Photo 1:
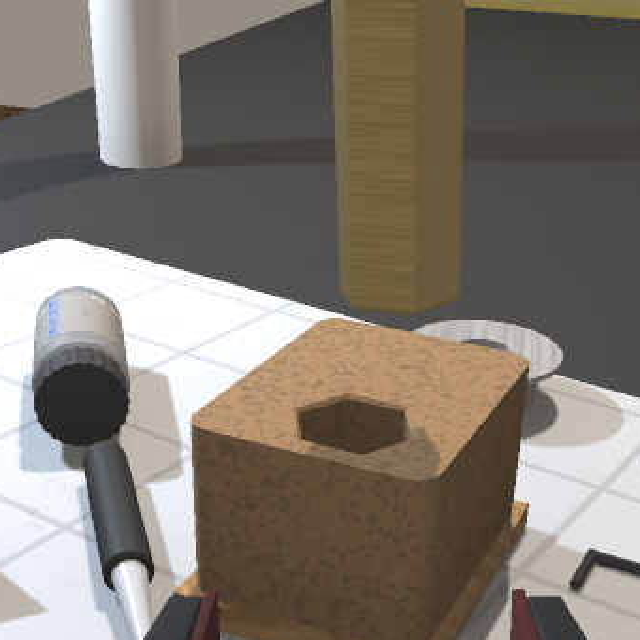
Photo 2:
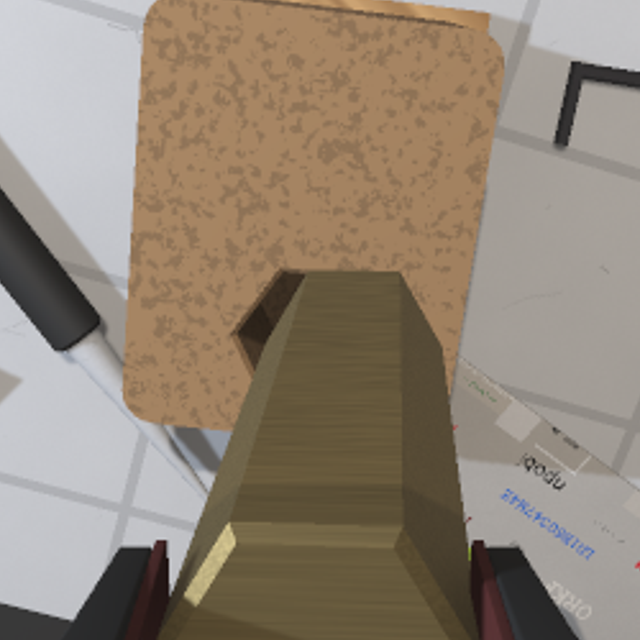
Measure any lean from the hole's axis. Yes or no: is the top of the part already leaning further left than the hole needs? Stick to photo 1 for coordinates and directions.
yes
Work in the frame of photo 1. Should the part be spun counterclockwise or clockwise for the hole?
Clockwise
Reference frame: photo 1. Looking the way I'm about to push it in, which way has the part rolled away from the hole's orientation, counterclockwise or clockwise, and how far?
Counterclockwise, 7°.
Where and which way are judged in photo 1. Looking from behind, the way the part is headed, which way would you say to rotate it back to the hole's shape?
Clockwise.
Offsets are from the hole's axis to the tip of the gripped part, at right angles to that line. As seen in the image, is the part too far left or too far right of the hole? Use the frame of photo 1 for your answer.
Too far right
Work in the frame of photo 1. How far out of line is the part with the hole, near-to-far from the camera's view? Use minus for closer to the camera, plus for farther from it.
+6.7 mm
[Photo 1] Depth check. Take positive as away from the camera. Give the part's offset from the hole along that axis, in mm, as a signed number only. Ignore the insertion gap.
+6.7
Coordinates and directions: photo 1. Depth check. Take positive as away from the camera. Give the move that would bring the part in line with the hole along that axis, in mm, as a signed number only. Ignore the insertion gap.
-6.7
